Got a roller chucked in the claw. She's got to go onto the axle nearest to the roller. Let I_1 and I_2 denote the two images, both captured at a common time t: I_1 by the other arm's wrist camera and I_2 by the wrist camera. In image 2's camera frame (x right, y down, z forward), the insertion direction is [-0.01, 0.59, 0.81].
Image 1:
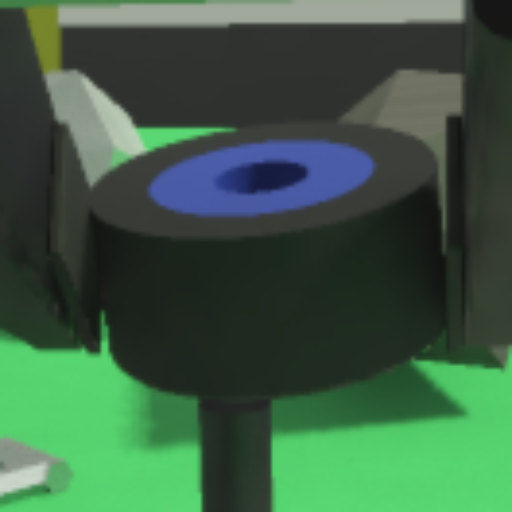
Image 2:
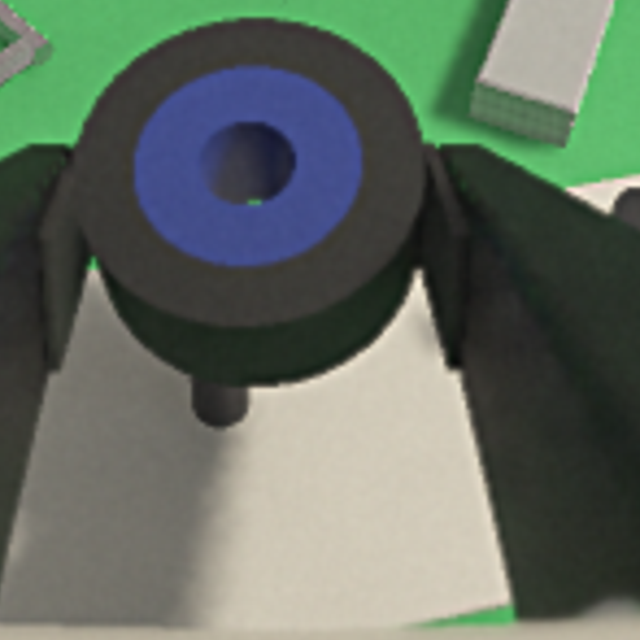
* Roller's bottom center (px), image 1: (279, 334)
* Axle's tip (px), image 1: (234, 402)
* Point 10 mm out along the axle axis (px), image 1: (232, 316)
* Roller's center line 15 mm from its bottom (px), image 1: (264, 206)
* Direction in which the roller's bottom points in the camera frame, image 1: [0.12, 0.90, 0.42]
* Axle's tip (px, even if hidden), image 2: (218, 290)
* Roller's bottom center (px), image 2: (259, 240)
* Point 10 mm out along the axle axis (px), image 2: (217, 245)
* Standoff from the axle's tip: 7.2 mm
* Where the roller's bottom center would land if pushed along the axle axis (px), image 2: (259, 271)
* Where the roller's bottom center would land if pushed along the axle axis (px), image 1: (280, 395)

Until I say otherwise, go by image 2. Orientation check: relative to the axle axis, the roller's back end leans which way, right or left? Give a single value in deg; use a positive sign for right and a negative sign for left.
-5

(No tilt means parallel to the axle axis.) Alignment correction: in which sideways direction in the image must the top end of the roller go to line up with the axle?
Right

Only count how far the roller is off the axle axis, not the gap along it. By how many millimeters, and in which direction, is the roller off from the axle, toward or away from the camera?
2.6 mm away from the camera

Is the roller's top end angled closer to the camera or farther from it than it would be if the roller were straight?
It's angled closer to the camera.

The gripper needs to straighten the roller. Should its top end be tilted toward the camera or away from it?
away

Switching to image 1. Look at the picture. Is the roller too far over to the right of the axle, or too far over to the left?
right
